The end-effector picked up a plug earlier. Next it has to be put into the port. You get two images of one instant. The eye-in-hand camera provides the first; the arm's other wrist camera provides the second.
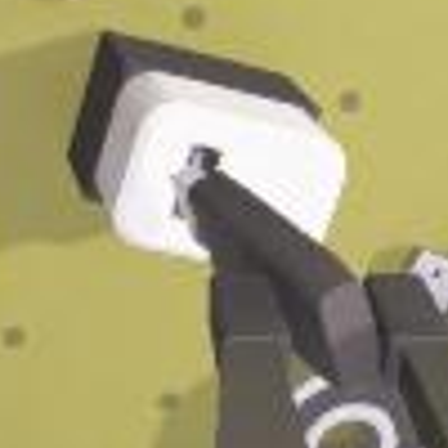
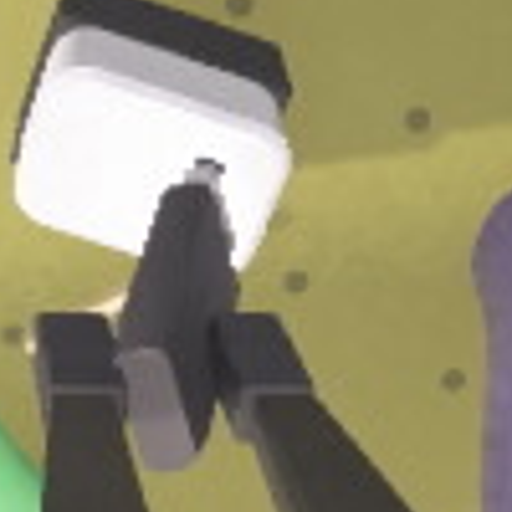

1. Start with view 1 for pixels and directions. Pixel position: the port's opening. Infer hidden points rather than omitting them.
[196, 183]
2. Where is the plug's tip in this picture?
[192, 201]
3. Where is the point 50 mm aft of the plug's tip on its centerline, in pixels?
[341, 328]
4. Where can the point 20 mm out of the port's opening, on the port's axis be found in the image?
[227, 230]
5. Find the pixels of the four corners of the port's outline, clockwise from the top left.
[193, 143], [223, 150], [200, 222], [170, 216]
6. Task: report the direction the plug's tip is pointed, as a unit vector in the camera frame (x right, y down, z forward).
[-0.30, -0.39, 0.87]
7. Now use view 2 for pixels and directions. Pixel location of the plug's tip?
[210, 205]
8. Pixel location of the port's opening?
[195, 197]
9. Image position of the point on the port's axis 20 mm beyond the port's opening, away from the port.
[201, 258]
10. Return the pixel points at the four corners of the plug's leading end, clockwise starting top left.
[183, 169], [215, 162], [237, 240], [206, 246]
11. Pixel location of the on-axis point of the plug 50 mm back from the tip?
[159, 395]
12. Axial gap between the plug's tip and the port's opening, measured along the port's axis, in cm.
0.50 cm
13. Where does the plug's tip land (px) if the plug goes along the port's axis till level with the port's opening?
[209, 190]
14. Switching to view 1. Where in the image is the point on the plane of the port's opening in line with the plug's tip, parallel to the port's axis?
[185, 190]
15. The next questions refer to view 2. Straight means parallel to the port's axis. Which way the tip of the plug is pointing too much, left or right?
It points too much to the right.
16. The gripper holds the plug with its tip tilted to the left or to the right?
The tip is tilted to the right.
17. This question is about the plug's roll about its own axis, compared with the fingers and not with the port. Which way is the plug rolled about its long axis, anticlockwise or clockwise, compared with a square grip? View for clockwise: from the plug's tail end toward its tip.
anticlockwise
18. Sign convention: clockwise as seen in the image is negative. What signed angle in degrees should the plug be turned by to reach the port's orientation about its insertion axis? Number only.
-36
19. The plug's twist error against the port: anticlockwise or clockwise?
The twist error is anticlockwise.
